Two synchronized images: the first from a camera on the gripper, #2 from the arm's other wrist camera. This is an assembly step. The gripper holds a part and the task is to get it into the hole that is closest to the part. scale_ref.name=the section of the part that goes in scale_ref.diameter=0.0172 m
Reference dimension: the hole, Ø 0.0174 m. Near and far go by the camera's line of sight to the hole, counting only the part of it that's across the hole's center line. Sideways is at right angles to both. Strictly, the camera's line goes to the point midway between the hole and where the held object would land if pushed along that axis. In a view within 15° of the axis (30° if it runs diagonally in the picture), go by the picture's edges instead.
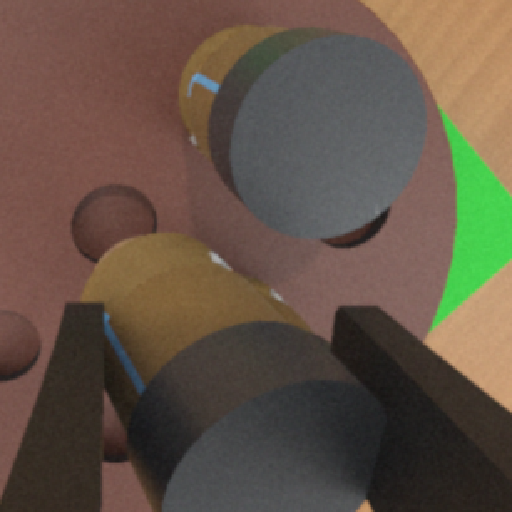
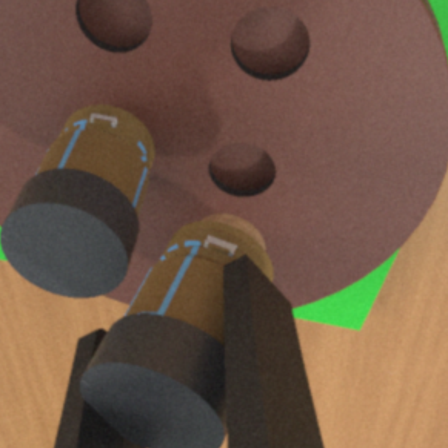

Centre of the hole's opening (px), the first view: [114, 226]
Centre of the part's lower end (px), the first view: [137, 280]
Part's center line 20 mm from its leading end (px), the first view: [183, 346]
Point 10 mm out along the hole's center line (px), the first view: [122, 244]
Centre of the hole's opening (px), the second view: [242, 170]
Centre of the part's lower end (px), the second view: [230, 241]
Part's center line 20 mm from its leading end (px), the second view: [201, 303]
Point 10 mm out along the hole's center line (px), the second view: [237, 195]
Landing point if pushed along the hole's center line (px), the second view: [242, 170]
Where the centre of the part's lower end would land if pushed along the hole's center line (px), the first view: [114, 226]
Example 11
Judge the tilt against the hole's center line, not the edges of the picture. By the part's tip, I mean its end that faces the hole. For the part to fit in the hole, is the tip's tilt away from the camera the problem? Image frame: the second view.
No
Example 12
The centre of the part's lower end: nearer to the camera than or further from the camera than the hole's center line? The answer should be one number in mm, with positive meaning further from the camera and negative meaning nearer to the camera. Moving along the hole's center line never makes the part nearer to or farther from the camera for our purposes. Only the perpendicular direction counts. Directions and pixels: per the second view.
0
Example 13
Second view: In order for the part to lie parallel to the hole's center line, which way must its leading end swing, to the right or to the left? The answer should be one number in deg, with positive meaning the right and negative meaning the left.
-11
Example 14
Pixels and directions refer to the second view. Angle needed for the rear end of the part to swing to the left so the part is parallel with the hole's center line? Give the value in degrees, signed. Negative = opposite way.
-11
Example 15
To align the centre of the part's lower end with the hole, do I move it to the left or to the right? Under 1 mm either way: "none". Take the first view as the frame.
none
